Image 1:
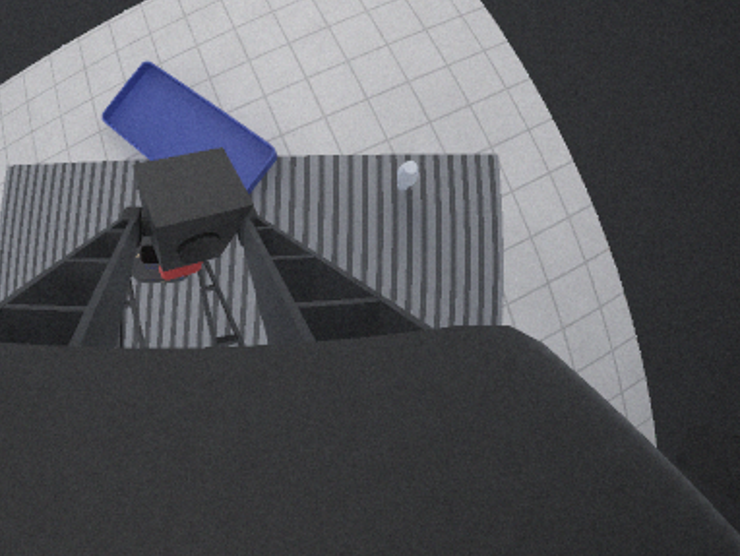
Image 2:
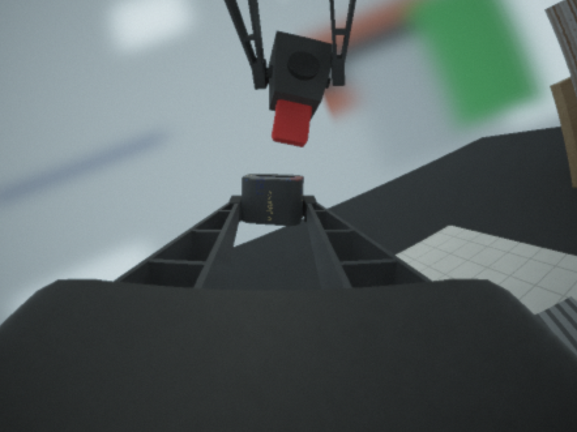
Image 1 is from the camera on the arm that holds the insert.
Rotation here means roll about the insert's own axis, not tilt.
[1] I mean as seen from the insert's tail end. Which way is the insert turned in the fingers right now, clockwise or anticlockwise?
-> Anticlockwise
